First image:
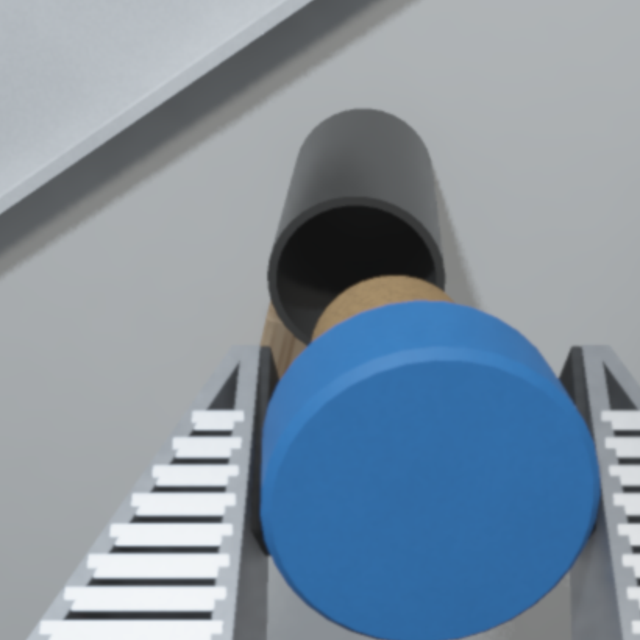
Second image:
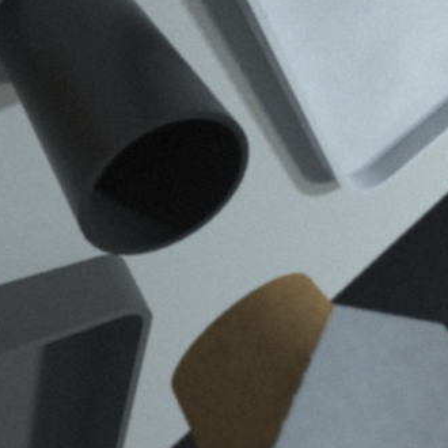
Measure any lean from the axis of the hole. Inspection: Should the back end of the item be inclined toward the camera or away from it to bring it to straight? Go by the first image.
The back end should be inclined 5° away from the camera.

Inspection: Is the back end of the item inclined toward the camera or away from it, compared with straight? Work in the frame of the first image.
The back end is inclined 5° toward the camera.

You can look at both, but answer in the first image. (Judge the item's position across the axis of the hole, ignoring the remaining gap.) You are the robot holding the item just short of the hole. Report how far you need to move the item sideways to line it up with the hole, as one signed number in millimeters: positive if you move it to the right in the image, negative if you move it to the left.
-5.6 mm

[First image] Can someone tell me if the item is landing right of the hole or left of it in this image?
It's landing right of it.

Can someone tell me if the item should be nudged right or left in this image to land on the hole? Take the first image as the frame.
It should be nudged left.

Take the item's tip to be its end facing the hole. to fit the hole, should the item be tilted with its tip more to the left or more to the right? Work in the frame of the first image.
right

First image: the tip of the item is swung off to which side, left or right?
left
